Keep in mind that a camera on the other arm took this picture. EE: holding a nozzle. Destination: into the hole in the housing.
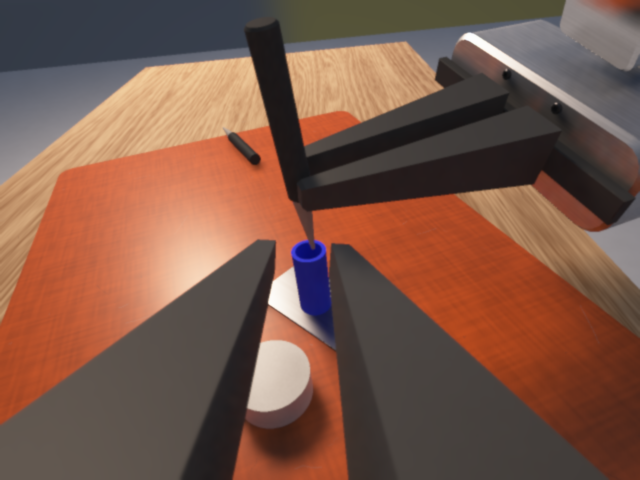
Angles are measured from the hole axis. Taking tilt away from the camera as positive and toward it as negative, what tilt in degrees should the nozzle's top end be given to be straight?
+7°
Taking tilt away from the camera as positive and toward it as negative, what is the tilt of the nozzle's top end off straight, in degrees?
-7°
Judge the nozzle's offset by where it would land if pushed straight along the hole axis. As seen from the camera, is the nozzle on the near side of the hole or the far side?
near
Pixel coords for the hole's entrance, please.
x=308, y=250
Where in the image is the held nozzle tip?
x=313, y=248
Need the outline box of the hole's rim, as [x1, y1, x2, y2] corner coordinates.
[295, 242, 322, 259]
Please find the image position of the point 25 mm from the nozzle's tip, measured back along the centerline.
x=304, y=211
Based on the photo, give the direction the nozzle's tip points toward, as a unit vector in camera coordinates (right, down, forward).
[0.15, 0.70, 0.70]
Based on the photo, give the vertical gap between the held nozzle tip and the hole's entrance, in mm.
6.9
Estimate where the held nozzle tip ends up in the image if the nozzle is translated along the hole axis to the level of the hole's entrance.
x=314, y=258
